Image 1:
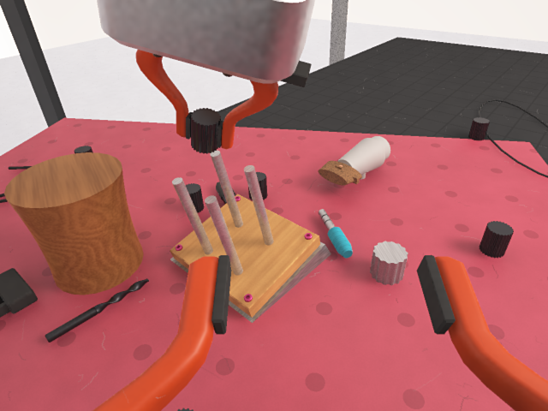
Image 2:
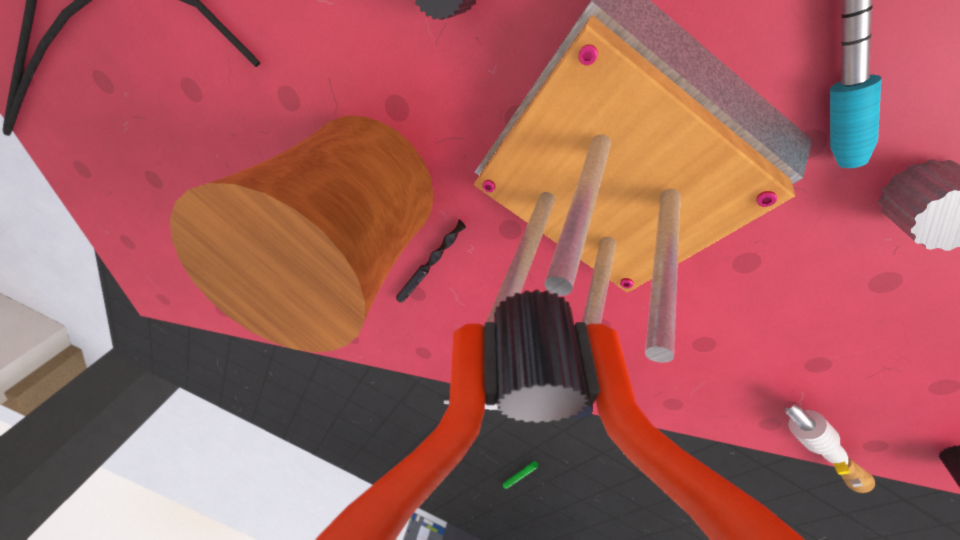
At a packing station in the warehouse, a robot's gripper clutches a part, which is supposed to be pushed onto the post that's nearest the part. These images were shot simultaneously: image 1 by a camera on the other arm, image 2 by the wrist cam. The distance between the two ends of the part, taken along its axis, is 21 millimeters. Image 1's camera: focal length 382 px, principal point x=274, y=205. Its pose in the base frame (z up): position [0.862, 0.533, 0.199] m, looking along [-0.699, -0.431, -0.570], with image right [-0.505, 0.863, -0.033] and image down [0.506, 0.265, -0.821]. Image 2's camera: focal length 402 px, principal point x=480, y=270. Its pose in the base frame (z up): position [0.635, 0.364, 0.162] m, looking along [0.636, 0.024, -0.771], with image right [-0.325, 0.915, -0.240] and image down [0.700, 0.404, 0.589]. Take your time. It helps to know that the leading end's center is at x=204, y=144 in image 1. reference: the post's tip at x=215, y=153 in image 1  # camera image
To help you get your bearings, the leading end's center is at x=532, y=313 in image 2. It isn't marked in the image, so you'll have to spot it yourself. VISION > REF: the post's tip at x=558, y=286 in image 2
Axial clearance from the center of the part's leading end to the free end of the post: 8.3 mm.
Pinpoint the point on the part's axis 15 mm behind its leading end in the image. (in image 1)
x=205, y=125

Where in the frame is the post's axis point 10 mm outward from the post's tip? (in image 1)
x=210, y=140

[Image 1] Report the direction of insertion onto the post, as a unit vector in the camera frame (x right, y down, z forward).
[0.17, 0.72, 0.68]

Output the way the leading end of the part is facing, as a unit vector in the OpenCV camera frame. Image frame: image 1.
[-0.16, 0.66, 0.74]

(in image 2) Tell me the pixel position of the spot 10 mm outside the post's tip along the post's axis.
x=548, y=319

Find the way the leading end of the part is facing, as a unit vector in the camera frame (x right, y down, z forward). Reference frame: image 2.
[0.00, -0.75, 0.67]

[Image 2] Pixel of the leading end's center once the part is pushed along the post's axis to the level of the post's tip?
x=541, y=287

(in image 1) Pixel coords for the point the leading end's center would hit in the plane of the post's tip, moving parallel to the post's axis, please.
x=208, y=155

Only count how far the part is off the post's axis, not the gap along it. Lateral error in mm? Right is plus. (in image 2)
-3.7 mm

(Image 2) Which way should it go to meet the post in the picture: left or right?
Right

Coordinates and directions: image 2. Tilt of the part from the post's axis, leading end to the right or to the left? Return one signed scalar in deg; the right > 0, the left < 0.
-20

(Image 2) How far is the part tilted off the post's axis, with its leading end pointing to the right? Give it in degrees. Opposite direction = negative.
-20

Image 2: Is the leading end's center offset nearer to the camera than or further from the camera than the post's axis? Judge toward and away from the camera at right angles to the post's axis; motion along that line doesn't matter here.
further

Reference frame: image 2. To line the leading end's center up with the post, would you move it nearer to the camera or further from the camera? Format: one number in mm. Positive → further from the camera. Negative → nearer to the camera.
-2.2

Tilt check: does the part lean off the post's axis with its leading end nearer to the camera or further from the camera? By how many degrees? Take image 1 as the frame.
11° further

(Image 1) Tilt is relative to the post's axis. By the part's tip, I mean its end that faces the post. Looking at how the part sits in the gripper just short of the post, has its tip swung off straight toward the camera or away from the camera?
Its tip has swung 11° away from the camera.
